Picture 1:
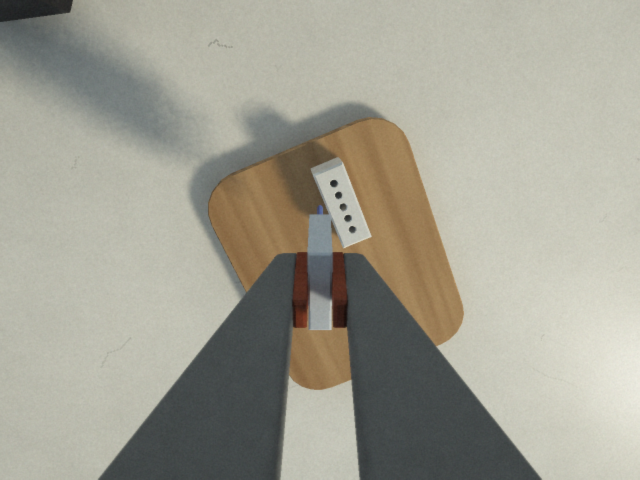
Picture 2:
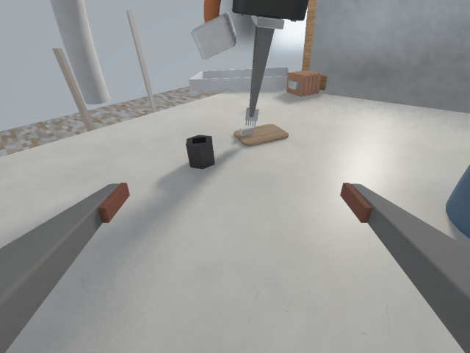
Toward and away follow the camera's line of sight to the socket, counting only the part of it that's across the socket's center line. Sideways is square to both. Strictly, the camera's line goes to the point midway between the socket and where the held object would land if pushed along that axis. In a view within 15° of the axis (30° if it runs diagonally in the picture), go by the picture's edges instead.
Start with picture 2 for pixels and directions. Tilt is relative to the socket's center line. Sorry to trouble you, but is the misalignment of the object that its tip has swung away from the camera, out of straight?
Yes
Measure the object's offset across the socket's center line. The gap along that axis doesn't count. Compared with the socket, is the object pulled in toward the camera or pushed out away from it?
Pulled in
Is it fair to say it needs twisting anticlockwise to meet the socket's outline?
Yes
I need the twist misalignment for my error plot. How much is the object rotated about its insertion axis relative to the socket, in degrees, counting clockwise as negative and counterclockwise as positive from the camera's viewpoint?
-22°
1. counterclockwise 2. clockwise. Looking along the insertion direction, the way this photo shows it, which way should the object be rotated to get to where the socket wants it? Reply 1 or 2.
1
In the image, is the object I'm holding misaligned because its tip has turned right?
No
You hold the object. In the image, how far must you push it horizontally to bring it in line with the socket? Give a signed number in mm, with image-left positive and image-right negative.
+3.8 mm
